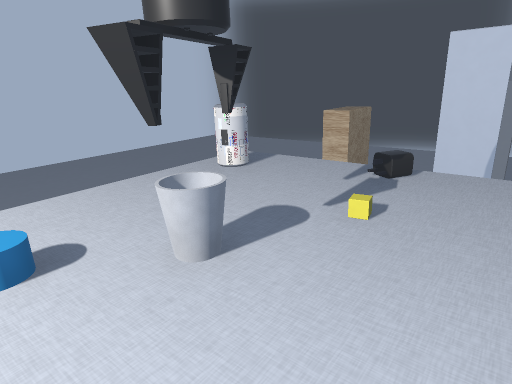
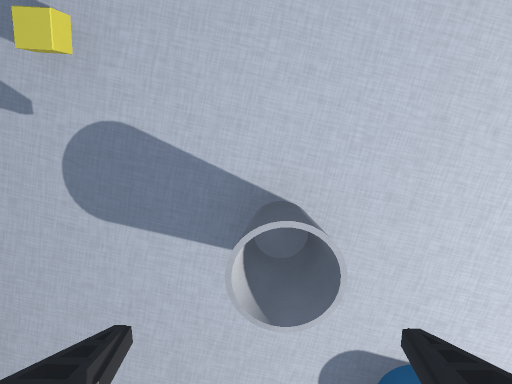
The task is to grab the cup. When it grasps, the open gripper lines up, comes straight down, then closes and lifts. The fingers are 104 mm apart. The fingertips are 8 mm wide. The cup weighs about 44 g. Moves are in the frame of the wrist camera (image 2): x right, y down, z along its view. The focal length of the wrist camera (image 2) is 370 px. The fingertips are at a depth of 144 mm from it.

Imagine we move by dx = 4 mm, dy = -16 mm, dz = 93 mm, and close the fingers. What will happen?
It's held firmly, and lifts cleanly.

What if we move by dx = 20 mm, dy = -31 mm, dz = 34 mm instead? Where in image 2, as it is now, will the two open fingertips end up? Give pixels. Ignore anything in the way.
(197, 242) and (414, 243)

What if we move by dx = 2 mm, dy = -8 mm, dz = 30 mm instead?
(157, 293) and (380, 295)

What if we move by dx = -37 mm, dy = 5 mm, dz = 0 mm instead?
(38, 345) and (305, 348)

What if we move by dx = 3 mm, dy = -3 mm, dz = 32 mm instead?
(161, 301) and (381, 303)

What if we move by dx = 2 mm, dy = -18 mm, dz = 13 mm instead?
(148, 280) and (394, 282)

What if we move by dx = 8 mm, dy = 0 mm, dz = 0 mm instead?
(152, 333) and (421, 336)

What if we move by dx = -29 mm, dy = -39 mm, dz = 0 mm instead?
(59, 233) and (326, 234)

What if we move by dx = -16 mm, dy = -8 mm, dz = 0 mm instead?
(90, 312) and (358, 315)
